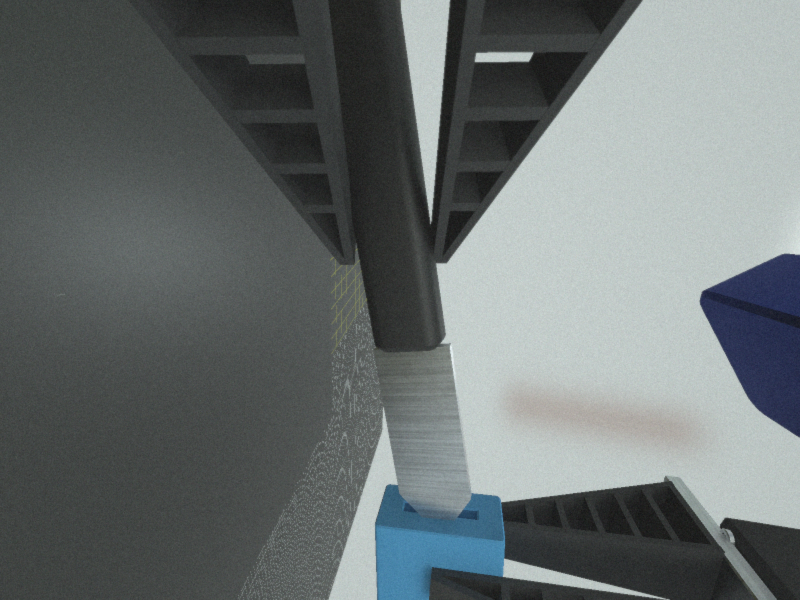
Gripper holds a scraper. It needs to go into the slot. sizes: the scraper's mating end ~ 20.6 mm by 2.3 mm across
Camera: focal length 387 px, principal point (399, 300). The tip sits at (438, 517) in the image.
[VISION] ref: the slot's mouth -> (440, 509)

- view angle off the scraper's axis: 48°

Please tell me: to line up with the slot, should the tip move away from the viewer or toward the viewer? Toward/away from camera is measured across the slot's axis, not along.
away

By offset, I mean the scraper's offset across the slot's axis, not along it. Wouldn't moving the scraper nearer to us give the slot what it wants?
No

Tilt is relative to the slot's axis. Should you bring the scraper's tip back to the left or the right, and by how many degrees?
The left, 8°

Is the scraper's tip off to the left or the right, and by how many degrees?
The right, 8°
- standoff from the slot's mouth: 0.8 mm

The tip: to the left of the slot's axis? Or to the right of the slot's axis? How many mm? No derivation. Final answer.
left, 0.4 mm

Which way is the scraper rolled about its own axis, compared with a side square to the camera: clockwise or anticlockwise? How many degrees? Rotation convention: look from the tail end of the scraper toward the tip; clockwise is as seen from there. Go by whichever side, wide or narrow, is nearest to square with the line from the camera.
clockwise, 18°

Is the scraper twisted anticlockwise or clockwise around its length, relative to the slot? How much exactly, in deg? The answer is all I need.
clockwise, 7°

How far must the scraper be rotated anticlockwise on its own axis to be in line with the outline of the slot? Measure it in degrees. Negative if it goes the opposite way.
7
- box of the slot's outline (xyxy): [403, 501, 477, 518]
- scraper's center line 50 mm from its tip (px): (412, 356)
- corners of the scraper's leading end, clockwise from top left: (423, 514), (455, 517), (454, 520), (422, 517)

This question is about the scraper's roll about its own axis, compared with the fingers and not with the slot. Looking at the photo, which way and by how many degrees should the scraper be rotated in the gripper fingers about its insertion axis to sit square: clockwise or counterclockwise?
counterclockwise, 18°

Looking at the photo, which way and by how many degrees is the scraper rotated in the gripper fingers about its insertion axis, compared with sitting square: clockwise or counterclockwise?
clockwise, 18°
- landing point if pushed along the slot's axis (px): (438, 519)
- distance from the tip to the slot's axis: 3.9 mm
